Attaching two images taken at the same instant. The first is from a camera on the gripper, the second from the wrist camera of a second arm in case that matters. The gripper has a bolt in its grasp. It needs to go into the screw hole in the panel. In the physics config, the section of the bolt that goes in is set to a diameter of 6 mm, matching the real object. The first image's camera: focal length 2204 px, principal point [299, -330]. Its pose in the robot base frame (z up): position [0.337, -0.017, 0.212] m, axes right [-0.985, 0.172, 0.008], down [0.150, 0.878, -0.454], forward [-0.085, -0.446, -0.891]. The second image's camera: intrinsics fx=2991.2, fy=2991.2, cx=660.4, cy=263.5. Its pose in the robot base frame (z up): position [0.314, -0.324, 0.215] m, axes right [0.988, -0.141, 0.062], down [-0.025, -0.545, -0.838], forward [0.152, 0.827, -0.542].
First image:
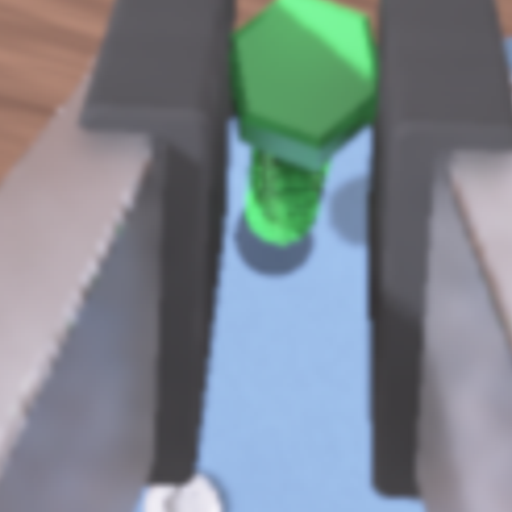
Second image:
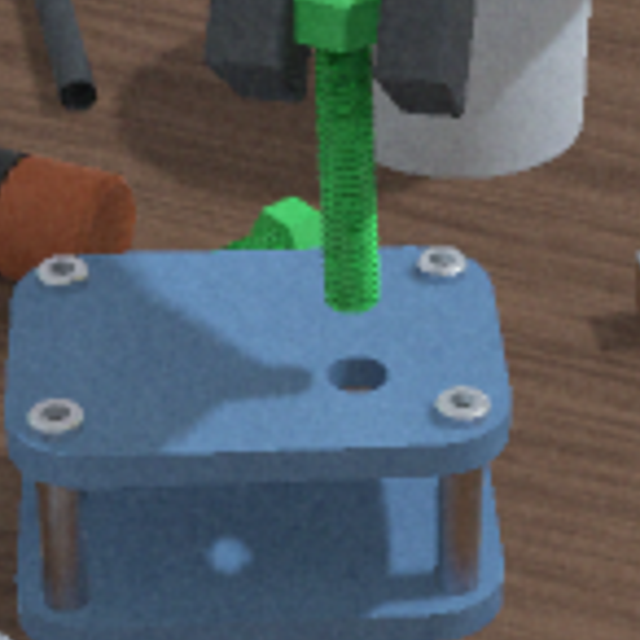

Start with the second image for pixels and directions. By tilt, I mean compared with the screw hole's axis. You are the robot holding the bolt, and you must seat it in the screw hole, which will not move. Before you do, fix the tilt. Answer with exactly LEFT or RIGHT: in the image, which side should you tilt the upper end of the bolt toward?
RIGHT
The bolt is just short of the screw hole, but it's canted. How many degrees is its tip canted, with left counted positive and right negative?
-2°
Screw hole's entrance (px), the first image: [274, 235]
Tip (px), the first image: [282, 207]
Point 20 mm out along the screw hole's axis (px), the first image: [274, 175]
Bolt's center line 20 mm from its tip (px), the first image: [293, 141]
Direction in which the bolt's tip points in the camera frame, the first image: [-0.05, 0.45, 0.89]
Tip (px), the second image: [352, 300]
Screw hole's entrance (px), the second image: [357, 374]
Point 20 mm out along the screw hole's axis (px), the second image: [358, 218]
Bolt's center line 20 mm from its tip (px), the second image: [346, 137]
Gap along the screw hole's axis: 10 mm
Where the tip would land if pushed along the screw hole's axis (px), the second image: [351, 374]
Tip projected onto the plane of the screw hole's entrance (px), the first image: [282, 234]
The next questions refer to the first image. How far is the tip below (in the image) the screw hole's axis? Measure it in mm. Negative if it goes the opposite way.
0
